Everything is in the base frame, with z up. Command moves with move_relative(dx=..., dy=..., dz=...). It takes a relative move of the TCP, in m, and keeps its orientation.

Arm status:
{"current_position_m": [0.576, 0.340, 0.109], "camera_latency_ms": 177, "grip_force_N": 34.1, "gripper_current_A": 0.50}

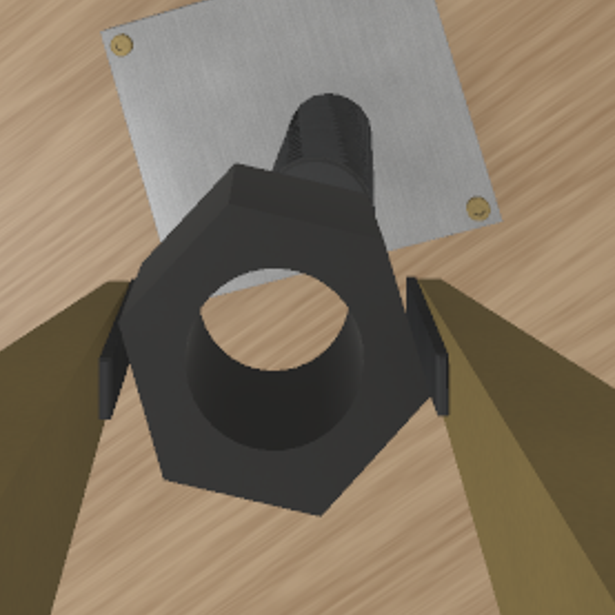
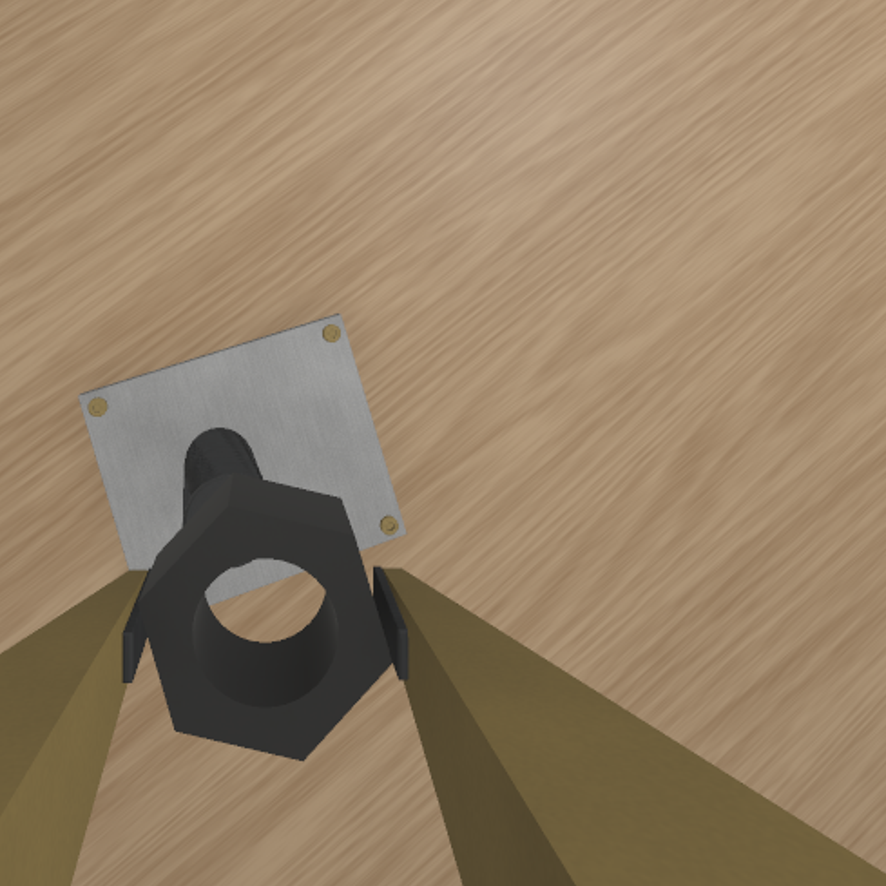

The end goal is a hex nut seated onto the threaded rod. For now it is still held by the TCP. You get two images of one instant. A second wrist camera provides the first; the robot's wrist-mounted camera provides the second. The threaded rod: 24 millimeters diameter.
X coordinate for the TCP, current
0.576
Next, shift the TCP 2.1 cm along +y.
move_relative(dx=0.000, dy=0.021, dz=0.000)
